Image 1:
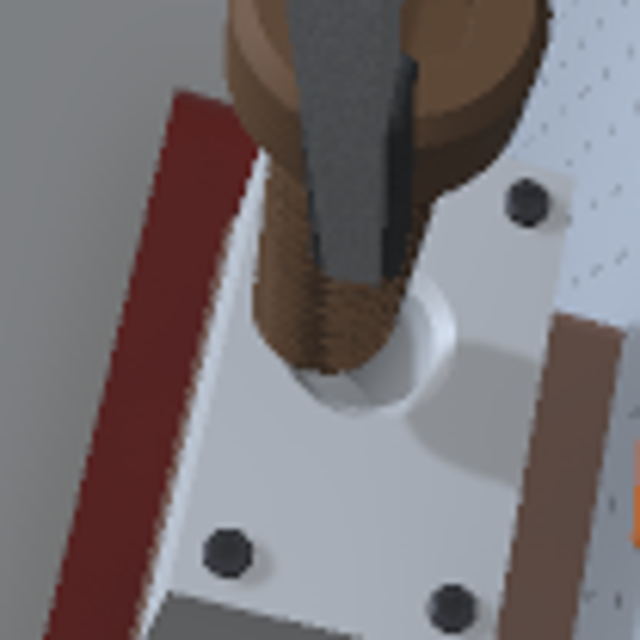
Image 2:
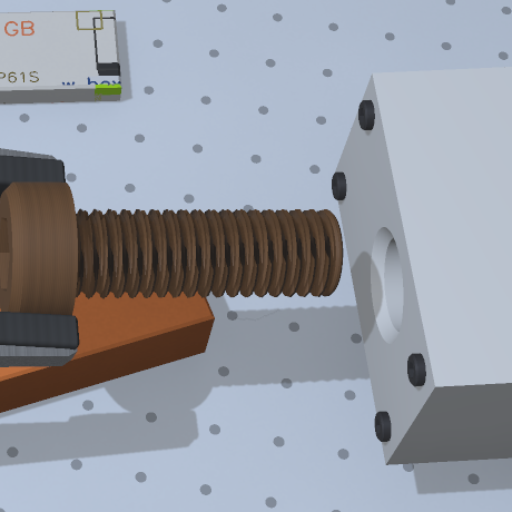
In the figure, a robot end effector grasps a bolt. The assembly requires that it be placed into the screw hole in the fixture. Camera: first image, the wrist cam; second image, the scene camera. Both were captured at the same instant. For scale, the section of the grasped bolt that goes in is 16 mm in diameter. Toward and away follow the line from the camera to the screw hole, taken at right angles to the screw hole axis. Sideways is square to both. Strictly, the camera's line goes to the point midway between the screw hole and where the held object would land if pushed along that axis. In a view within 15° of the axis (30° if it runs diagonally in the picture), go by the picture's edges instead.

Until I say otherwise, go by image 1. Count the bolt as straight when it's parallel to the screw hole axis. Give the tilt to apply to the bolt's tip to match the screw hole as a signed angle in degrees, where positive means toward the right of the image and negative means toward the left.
-6°
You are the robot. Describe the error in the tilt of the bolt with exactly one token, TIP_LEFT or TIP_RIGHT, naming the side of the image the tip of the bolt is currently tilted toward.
TIP_RIGHT
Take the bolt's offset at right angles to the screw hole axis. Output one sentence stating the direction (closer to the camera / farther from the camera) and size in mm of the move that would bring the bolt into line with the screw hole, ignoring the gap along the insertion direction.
Move it 5 mm farther from the camera.
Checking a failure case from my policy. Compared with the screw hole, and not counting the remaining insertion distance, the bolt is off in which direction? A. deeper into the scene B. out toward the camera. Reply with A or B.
B
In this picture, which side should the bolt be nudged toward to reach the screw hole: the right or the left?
It should be nudged toward the right.
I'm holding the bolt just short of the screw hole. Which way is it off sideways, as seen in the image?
Left.
